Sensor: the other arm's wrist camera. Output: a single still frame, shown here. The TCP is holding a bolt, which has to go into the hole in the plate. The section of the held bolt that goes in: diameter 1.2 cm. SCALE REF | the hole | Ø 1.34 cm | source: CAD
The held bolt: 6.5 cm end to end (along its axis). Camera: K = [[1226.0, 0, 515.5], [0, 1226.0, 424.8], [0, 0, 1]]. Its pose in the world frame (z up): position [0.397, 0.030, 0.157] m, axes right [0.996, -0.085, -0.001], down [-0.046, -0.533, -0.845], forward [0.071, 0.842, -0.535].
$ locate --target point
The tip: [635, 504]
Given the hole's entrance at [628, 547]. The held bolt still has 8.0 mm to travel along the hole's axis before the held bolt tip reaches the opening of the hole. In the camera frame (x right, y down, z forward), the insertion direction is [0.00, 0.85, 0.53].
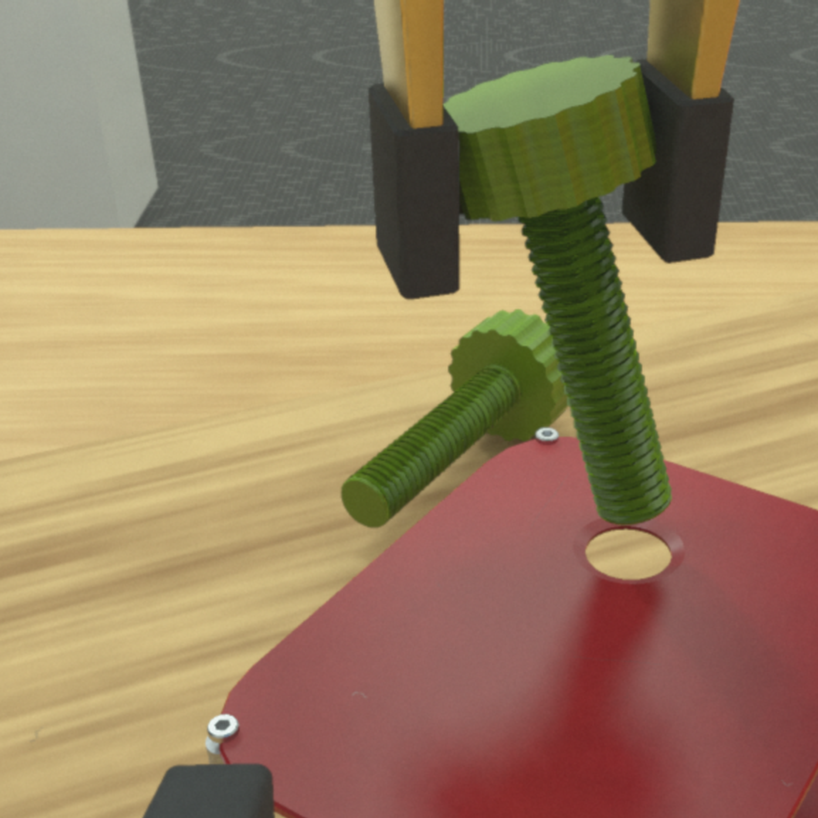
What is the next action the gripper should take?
Tilt the bolt's top 15° to the right and 2° toward the viewer, pivoting on its tip. Shift the bolt 0.6 mm to the left and 0.5 mm toward the viewer. Then push it straight in.

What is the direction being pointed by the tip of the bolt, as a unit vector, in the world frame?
[0.25, -0.09, -0.97]

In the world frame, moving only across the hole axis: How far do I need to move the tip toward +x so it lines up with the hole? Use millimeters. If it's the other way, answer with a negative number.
-0.7

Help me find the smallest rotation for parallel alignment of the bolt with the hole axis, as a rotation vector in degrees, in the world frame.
[5, 14, 0]

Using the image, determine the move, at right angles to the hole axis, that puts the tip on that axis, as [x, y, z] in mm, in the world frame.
[-0.7, -0.4, 0.0]

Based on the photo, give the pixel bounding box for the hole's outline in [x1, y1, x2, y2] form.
[585, 522, 671, 575]

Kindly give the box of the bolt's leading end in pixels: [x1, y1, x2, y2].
[598, 483, 672, 526]

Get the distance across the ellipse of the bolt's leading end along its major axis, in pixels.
75 px

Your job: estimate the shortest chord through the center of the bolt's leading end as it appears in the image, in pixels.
40 px

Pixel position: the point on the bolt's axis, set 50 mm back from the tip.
[556, 198]

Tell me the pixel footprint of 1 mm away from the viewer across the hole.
3.9

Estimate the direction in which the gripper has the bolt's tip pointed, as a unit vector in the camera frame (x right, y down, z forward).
[0.25, 0.85, 0.46]

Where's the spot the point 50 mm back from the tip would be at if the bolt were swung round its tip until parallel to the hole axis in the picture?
[654, 195]

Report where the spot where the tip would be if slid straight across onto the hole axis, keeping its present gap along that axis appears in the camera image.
[631, 506]

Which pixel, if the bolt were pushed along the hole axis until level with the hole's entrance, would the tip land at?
[632, 546]
